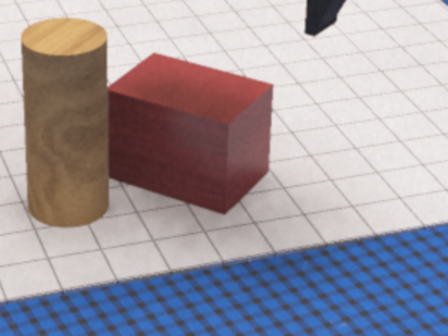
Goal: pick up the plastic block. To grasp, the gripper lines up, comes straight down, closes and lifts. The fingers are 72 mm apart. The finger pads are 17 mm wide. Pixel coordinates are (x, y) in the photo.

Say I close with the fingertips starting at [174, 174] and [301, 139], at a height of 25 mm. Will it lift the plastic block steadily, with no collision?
No
